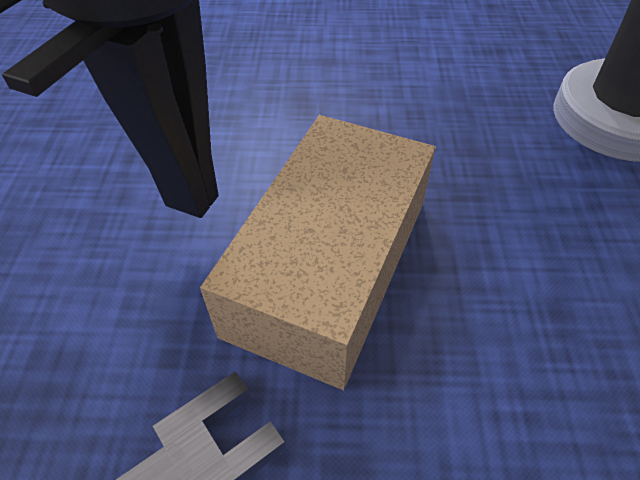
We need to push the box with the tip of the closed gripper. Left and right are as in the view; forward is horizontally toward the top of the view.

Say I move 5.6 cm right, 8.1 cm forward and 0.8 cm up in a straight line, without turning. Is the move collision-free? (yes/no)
yes
